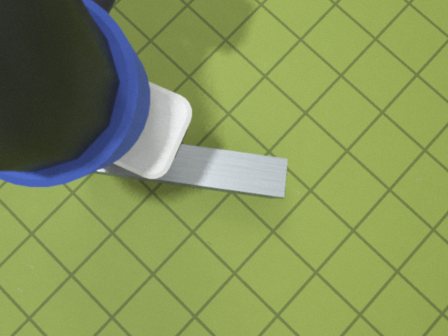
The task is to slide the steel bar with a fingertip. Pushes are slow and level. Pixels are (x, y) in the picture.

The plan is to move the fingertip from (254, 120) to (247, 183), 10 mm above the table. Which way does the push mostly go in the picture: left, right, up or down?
down

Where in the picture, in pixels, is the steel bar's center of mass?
(182, 165)

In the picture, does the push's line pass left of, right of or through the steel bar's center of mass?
Right of it

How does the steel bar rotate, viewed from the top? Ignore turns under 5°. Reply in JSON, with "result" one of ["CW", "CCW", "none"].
{"result": "CW"}
